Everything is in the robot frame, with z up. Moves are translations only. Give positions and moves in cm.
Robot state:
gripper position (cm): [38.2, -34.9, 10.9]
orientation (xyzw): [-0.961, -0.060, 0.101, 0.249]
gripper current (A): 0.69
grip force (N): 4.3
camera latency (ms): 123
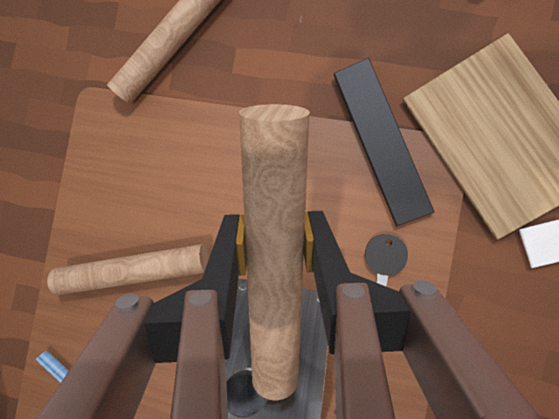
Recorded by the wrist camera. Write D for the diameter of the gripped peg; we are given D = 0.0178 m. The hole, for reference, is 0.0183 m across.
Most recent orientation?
[-0.961, -0.060, 0.101, 0.249]
